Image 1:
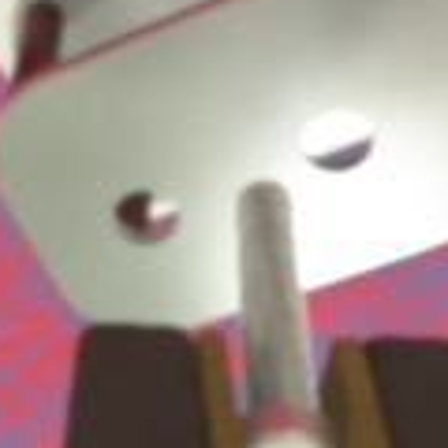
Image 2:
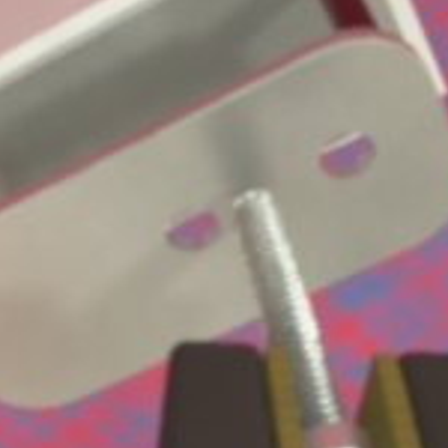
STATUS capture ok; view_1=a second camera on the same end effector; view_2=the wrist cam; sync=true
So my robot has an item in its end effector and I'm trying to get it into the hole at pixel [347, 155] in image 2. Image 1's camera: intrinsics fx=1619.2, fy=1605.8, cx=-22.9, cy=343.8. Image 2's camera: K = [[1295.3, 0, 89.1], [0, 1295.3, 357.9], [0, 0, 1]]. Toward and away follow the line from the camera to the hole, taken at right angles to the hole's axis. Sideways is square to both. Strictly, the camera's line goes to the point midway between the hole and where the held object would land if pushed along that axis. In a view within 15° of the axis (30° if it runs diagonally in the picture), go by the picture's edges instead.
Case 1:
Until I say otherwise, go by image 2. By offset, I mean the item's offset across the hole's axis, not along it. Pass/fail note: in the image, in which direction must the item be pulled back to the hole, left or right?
Right
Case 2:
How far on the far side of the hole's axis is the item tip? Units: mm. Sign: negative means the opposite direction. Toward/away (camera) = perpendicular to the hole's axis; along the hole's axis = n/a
0
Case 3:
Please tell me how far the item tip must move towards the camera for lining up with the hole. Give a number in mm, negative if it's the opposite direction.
0
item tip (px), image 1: [264, 203]
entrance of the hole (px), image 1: [145, 218]
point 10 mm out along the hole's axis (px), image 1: [142, 275]
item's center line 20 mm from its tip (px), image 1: [272, 319]
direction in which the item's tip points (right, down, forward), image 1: [0.10, -0.59, 0.80]
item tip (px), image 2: [254, 208]
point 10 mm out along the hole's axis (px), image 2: [368, 206]
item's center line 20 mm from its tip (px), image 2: [289, 326]
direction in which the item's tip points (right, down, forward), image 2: [-0.10, -0.73, 0.68]
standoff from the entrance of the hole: 3 mm
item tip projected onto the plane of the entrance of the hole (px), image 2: [249, 192]
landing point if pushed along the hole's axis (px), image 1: [263, 186]
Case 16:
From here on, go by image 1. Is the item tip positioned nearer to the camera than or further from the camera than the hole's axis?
nearer
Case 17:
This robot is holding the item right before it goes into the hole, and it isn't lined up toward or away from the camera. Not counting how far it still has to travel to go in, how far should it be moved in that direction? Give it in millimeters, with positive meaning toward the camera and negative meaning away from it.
-4 mm
